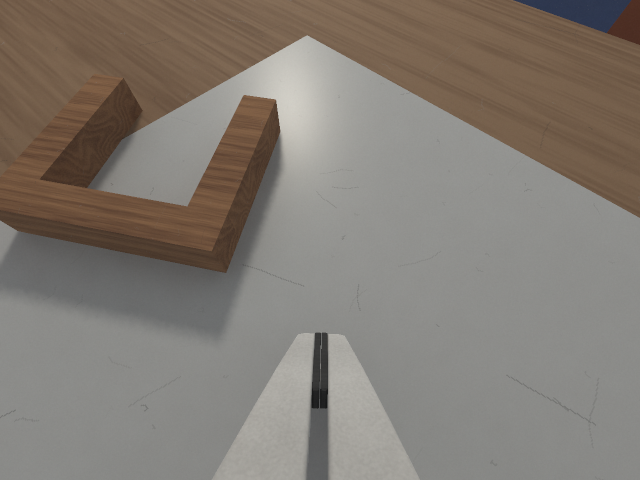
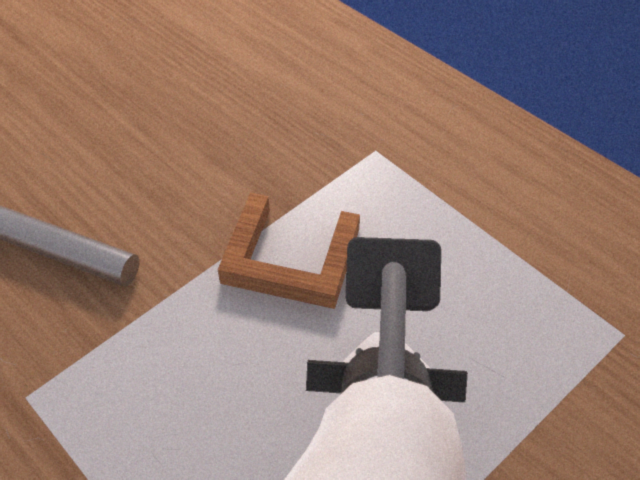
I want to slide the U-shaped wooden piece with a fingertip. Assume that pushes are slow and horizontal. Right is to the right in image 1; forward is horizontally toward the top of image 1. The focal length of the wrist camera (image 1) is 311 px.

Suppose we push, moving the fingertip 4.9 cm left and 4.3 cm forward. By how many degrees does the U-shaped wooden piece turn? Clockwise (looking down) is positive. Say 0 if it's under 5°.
0

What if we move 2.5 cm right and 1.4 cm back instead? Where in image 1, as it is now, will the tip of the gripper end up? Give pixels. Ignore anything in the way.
(402, 386)
